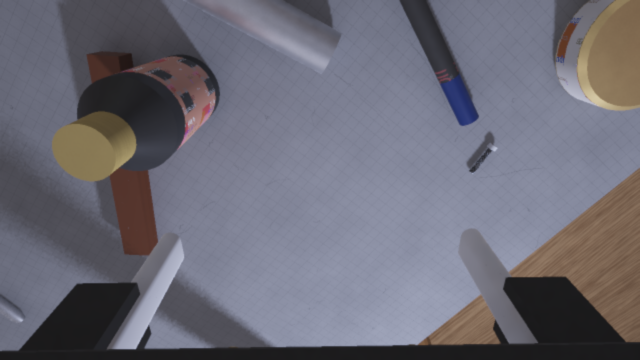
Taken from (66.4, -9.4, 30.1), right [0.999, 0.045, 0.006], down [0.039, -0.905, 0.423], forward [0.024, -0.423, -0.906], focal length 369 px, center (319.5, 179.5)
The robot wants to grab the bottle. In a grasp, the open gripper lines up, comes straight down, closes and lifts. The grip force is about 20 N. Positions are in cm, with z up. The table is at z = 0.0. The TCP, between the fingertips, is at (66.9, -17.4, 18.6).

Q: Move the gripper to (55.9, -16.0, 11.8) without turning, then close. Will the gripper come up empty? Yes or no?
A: No

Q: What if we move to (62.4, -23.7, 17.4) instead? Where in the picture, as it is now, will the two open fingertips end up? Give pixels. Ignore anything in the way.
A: (111, 337) and (328, 334)

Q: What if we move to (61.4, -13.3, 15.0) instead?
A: (66, 107) and (316, 104)

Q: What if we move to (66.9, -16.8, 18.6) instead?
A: (181, 230) and (461, 226)

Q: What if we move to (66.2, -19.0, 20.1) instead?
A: (155, 304) and (443, 300)

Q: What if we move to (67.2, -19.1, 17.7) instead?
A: (202, 265) and (449, 262)

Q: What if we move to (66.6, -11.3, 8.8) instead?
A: (224, 47) and (412, 45)

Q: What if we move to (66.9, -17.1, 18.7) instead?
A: (181, 240) and (460, 237)
